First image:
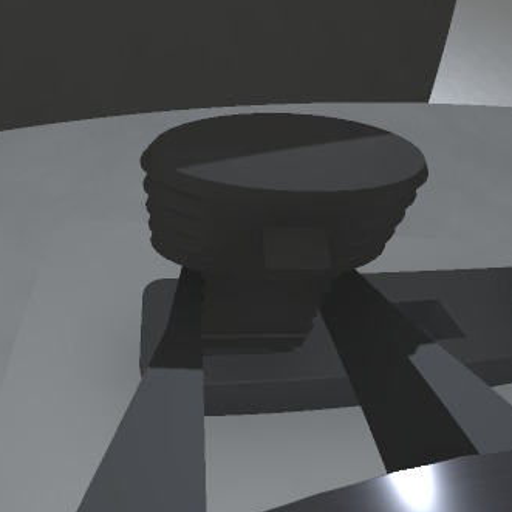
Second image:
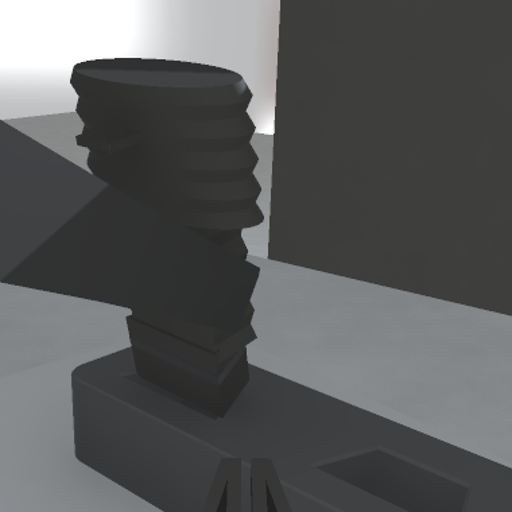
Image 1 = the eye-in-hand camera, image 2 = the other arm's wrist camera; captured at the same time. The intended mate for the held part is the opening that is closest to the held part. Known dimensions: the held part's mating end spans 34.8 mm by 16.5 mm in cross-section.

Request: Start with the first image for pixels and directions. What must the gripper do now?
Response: Swing the held part's back end 2.3° left and 11.4° away from the camera, pivoting on its bottom. Move the held part 4 mm left and 1 mm towards the camera. Then slide it straight in.
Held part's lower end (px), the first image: x=248, y=326
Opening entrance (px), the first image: x=235, y=329
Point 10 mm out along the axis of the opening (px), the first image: x=237, y=312
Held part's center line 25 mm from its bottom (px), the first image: x=257, y=294
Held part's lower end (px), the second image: x=200, y=383
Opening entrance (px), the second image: x=189, y=384
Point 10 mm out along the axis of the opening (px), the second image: x=189, y=352
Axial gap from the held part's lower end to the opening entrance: 2 mm
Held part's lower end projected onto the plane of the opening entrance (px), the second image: x=199, y=389
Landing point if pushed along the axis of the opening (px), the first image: x=247, y=329
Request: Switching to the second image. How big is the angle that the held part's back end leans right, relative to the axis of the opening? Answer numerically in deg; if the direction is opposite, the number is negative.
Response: -8.2
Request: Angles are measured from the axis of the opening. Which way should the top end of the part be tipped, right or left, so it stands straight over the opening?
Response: It should be tipped right.
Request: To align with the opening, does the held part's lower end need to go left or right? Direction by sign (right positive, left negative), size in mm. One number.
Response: -3
